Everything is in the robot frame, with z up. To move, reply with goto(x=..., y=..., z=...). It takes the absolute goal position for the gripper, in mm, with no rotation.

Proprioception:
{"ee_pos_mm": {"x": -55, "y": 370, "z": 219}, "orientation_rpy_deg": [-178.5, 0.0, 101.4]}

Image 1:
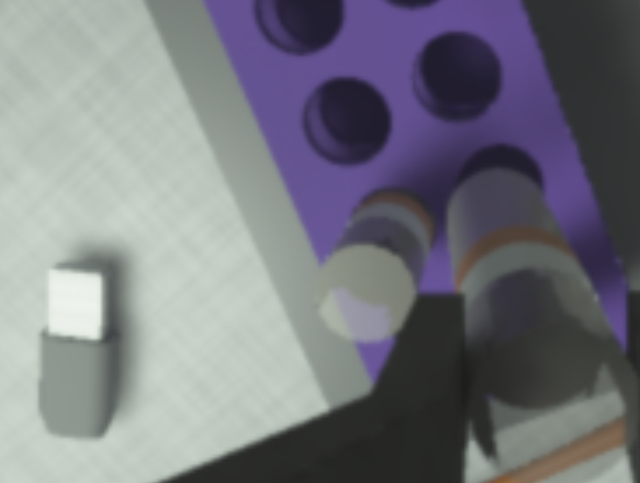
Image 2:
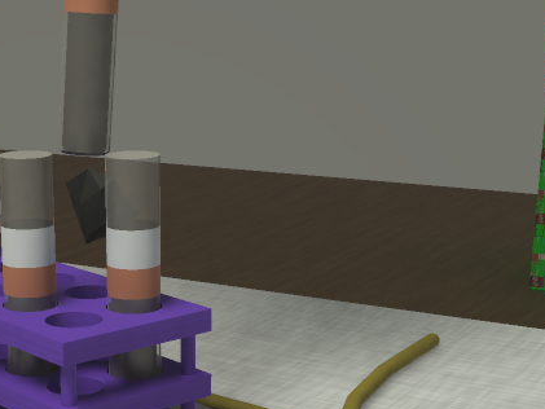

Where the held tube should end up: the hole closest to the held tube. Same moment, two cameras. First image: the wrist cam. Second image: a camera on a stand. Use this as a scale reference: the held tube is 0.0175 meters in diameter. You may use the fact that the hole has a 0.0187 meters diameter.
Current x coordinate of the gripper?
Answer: -55 mm
